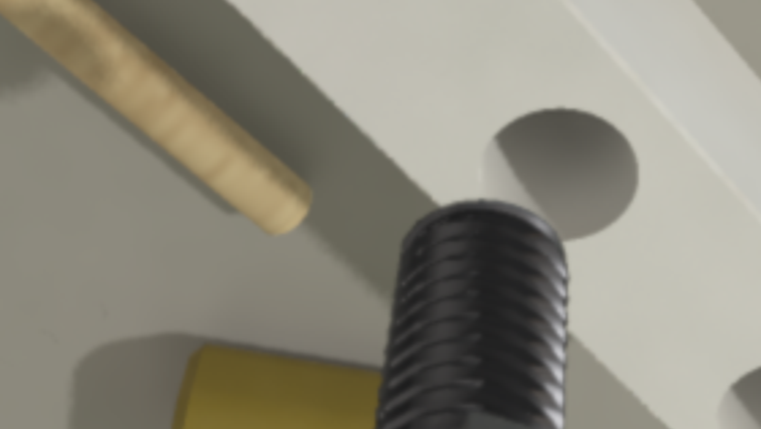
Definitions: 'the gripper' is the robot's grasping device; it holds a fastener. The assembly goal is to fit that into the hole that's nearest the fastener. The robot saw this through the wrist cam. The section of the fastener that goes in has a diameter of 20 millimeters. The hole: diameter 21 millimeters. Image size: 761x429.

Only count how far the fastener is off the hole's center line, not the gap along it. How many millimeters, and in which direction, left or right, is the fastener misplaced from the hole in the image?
9.0 mm, left

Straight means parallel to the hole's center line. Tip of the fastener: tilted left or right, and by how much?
Right by 2.1°

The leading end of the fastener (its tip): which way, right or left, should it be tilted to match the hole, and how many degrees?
Left, 2.1°

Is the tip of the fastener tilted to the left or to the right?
The tip is tilted to the right.

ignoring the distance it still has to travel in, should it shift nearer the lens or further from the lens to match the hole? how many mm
further from the lens, 4.0 mm

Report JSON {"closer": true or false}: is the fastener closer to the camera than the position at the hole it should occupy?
{"closer": true}

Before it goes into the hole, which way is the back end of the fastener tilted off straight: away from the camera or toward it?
The back end is tilted 5.0° away from the camera.
